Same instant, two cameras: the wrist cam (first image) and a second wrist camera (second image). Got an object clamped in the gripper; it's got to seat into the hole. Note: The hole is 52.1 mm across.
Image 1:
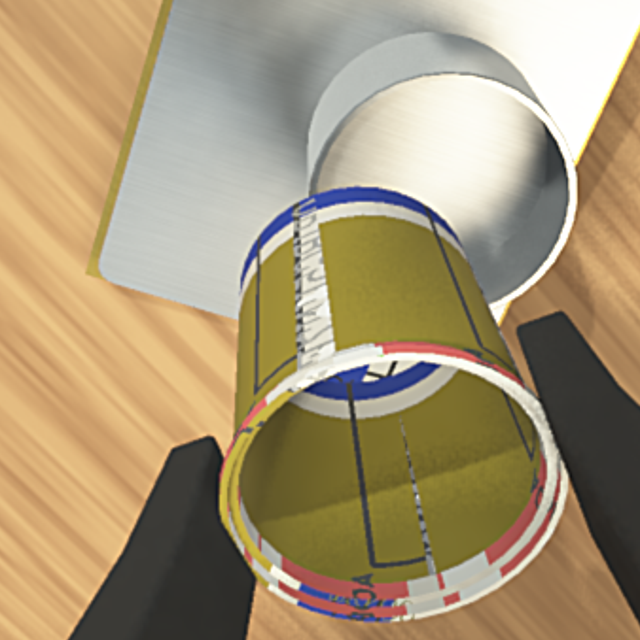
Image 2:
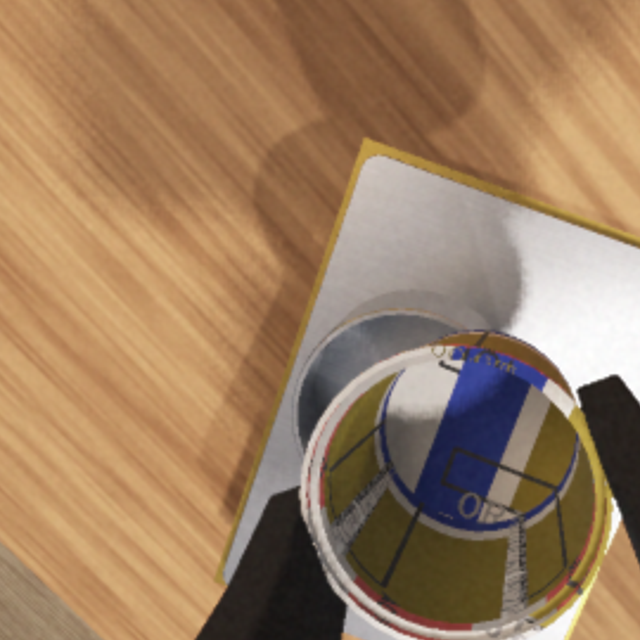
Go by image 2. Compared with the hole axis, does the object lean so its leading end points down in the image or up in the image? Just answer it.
Down

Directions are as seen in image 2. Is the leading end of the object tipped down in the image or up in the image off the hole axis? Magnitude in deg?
4 degrees down

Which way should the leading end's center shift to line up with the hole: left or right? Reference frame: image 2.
Left

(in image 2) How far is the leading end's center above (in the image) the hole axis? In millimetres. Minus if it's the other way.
+6

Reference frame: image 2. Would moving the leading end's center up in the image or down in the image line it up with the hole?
Down

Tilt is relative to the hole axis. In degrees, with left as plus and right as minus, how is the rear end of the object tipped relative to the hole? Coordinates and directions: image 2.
+3°

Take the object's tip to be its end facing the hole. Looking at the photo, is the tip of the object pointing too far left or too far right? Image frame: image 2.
It's pointing too far right.

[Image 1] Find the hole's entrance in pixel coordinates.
[442, 203]

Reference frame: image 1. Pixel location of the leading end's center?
[355, 290]

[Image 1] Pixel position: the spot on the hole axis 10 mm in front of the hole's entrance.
[448, 223]

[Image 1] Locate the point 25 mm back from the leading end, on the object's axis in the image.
[369, 367]

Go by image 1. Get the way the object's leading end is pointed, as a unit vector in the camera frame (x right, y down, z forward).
[-0.06, -0.50, 0.87]

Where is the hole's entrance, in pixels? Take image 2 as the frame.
[402, 420]

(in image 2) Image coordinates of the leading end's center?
[479, 428]

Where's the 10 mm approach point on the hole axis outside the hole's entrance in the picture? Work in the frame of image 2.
[398, 431]

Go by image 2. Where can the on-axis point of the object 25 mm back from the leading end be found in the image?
[469, 455]

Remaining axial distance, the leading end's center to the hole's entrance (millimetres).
27 mm

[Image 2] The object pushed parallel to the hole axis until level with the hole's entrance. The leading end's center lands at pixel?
[481, 398]

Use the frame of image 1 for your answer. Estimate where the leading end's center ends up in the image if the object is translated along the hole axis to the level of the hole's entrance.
[349, 231]

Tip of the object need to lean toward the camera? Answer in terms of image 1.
No

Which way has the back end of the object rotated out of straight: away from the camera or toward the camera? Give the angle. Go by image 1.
Away from the camera, 5°
